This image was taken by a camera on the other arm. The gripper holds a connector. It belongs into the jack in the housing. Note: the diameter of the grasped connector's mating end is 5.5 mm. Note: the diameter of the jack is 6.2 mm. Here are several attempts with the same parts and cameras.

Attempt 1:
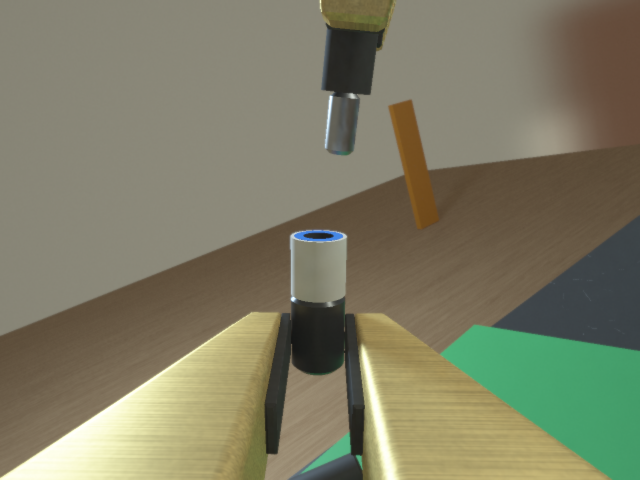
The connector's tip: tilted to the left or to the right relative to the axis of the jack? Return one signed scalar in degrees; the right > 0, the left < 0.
-5
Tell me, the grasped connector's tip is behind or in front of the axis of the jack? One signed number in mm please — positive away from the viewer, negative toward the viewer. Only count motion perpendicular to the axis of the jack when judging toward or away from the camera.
-1.8
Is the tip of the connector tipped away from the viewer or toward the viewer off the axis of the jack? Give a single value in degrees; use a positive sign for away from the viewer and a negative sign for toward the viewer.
6
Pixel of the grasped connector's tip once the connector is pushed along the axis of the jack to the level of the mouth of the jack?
[337, 238]

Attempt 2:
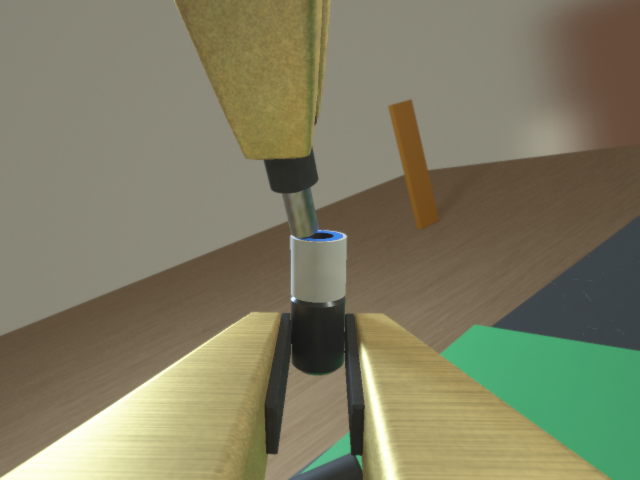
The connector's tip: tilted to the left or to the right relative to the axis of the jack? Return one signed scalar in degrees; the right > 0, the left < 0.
11
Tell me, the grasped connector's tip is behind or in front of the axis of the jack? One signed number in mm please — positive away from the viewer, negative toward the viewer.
-2.1
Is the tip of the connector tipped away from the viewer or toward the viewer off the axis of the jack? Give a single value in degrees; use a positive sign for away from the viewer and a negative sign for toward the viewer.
17
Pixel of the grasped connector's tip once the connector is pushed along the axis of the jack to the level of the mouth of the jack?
[305, 238]
